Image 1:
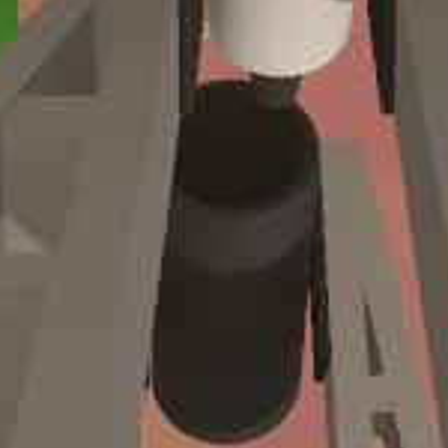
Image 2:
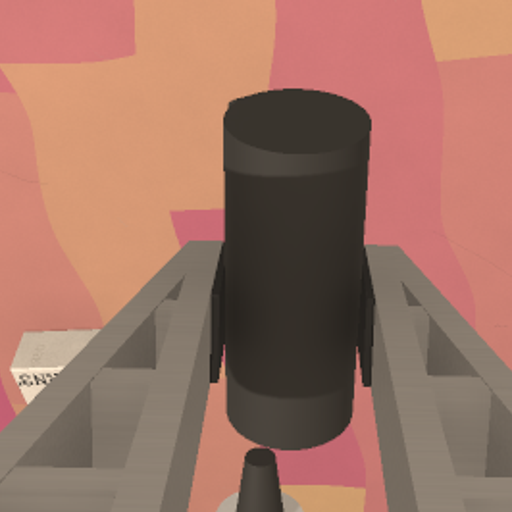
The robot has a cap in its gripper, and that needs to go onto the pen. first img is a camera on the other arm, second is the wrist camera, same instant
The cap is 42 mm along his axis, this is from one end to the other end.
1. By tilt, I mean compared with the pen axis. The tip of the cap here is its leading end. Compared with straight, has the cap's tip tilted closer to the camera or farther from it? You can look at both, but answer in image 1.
Farther from the camera.
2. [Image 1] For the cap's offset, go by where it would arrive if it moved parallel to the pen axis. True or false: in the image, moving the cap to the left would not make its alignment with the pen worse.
False
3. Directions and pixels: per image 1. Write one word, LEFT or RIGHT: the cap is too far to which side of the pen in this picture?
LEFT
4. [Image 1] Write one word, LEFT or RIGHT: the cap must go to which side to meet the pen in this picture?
RIGHT
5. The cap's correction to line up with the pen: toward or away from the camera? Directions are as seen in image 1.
Away
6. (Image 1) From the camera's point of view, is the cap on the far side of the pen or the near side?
The near side
